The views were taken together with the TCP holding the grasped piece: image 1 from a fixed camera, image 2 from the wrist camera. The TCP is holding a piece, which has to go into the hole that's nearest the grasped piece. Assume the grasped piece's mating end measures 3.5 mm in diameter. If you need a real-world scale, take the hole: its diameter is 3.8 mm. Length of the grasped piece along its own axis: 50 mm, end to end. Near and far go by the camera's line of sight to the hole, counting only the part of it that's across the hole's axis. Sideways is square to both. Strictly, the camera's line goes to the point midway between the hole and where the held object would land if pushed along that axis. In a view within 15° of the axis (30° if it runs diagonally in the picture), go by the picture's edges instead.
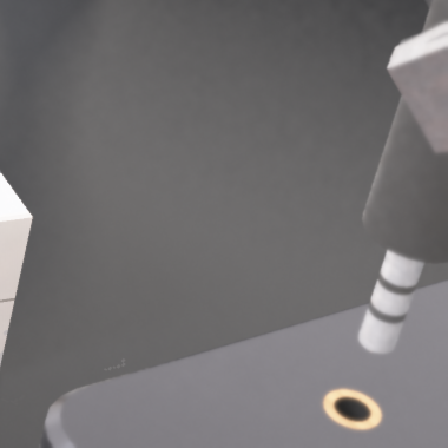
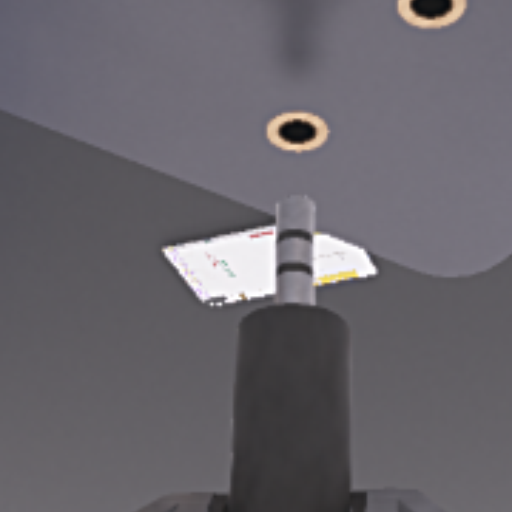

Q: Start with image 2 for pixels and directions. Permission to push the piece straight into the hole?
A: Yes. It's lined up and straight, so guide it straight in.

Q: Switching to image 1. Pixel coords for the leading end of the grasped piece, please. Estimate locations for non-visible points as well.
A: (375, 345)

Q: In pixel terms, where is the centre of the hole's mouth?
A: (352, 409)

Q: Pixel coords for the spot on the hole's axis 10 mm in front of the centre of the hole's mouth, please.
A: (379, 331)

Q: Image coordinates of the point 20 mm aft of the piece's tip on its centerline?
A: (432, 178)

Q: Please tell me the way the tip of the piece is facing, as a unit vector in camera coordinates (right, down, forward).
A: [-0.13, 0.82, 0.55]

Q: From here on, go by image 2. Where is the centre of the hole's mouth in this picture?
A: (297, 131)

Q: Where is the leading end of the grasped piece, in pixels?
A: (295, 202)

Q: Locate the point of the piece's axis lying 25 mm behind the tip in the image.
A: (291, 448)

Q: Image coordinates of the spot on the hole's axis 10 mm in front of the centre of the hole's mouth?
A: (296, 218)

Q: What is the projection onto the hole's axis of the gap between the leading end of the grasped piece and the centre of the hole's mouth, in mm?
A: 8.3 mm

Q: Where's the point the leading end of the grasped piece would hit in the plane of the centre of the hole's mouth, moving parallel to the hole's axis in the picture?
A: (296, 130)

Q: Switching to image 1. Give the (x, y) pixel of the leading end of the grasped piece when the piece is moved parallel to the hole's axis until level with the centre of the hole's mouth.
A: (353, 409)

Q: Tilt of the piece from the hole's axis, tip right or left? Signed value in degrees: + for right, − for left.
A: 0
